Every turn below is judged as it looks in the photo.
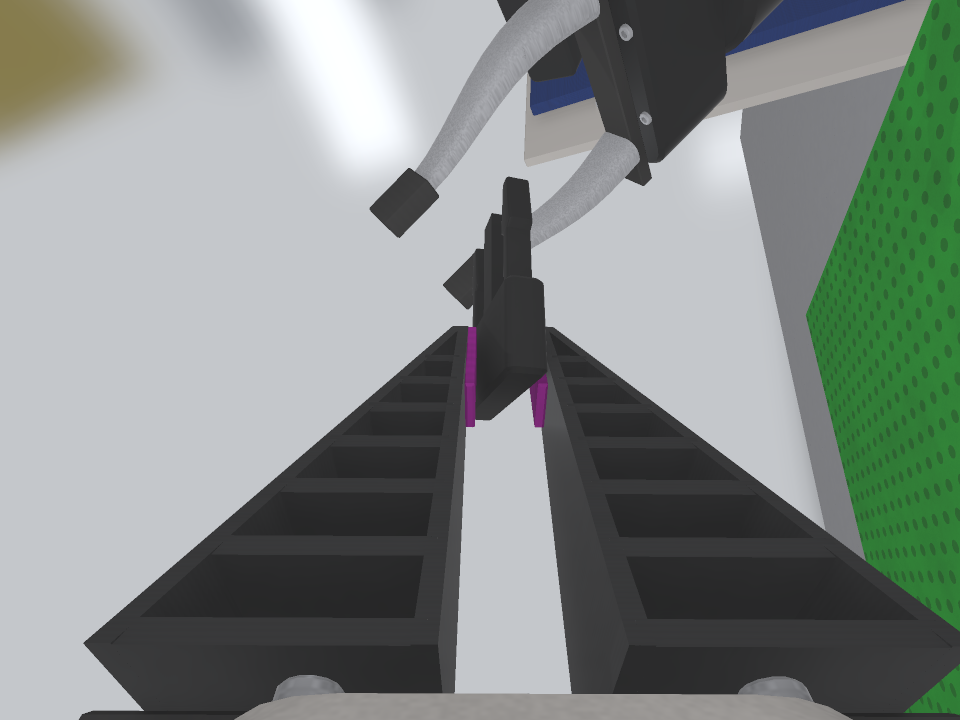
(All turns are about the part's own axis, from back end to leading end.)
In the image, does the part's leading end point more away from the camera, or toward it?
Away

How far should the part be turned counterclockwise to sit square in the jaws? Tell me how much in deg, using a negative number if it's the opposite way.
14

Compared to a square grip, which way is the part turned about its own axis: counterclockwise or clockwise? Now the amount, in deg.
Clockwise, 14°
